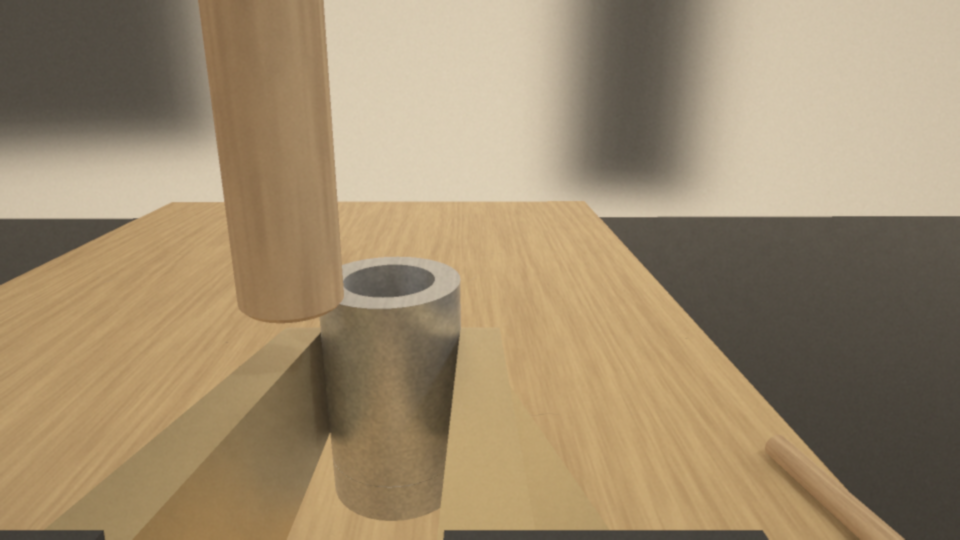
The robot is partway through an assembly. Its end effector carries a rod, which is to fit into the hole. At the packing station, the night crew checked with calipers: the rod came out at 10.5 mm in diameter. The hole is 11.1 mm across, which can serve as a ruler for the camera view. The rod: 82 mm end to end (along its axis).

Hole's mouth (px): (389, 280)
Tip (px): (292, 304)
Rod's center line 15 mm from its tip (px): (278, 158)
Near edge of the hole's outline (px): (393, 297)
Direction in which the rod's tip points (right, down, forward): [-0.01, 0.94, 0.34]
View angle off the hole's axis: 69.0°
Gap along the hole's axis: 2.1 mm
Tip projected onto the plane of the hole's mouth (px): (294, 322)
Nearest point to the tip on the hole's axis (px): (388, 263)
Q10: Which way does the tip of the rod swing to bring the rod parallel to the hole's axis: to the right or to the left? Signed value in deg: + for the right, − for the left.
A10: 0.5
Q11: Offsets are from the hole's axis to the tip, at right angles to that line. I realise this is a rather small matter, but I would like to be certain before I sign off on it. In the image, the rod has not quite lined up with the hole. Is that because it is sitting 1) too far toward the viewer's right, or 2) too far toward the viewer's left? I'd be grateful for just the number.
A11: 2
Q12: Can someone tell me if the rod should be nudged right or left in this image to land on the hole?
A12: It should be nudged right.
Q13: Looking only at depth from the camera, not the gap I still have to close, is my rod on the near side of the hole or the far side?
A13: It's on the near side.
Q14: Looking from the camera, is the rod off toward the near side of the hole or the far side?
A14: Near side
